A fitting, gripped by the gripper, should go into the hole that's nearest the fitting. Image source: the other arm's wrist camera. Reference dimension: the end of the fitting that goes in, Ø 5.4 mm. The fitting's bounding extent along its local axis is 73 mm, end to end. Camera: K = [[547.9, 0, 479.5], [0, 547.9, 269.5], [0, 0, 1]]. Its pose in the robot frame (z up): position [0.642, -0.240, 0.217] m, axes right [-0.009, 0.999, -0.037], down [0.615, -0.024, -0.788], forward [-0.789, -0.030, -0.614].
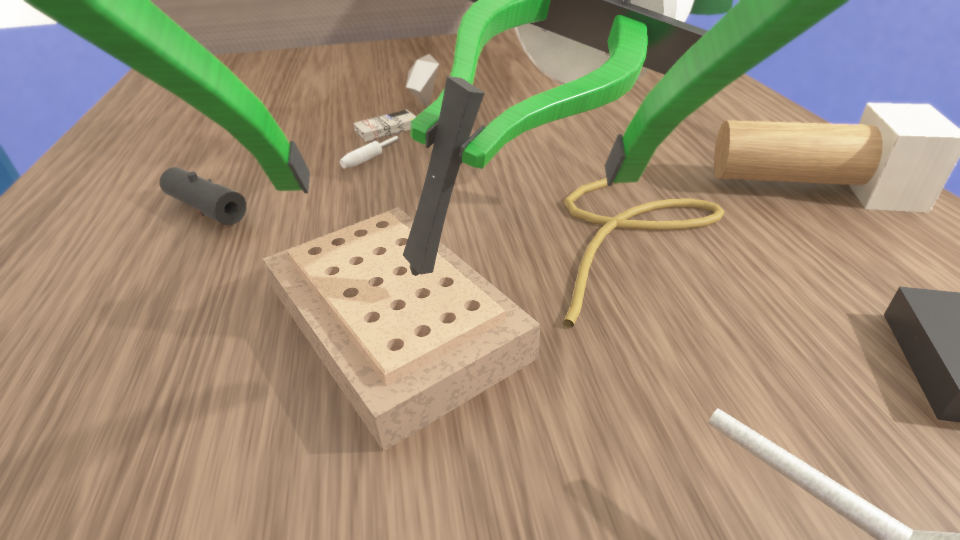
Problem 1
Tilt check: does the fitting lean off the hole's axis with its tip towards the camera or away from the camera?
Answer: Towards

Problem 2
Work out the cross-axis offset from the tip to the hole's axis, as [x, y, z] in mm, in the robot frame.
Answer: [0.2, 1.9, 0.0]

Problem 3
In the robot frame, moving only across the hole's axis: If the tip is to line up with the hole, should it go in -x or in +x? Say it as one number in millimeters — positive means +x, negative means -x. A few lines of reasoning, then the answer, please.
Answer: Move right ≈ 1.9 mm, along [-0.18, 0.98, 0.00]
Move away from the camera ≈ -0.5 mm, along [-0.98, -0.18, 0.00]
x: 1.9 × -0.18 + -0.5 × -0.98 = 0.1 mm
Final answer: 0.1

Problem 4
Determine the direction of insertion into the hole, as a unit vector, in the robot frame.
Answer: [0.00, 0.00, -1.00]

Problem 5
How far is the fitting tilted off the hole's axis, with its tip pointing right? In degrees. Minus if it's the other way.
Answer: -19

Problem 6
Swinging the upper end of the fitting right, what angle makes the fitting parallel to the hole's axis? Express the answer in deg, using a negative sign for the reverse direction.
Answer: -19

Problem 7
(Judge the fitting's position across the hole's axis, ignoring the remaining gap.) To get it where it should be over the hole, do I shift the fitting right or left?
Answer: right

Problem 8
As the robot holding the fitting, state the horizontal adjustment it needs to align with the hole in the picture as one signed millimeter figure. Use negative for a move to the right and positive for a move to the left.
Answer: -1.9 mm

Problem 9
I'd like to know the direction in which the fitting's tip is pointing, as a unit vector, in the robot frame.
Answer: [0.10, -0.31, -0.94]
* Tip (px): [414, 273]
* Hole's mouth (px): [422, 293]
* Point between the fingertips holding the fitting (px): [443, 147]
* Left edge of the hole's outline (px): [414, 294]
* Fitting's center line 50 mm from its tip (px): [447, 152]
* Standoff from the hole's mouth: 9.6 mm
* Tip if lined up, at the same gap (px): [419, 273]
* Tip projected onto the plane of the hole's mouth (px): [417, 292]
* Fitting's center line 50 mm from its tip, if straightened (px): [397, 152]
